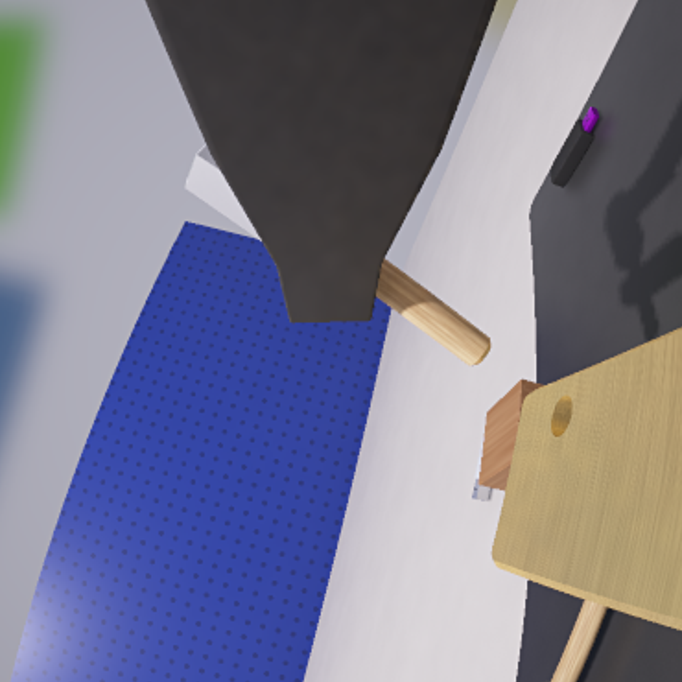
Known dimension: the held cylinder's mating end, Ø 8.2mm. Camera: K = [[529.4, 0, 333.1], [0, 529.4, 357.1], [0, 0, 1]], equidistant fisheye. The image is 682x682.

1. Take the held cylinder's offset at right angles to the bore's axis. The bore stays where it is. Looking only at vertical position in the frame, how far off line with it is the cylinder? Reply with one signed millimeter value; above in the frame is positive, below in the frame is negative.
+8.2 mm
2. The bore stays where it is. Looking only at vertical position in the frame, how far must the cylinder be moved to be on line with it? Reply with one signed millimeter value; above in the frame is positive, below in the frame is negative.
-8.2 mm
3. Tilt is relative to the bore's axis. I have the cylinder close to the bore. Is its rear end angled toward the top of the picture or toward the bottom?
Top
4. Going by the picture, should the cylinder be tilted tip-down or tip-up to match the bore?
tip-up
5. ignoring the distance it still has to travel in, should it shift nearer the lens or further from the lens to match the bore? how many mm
nearer the lens, 12.8 mm
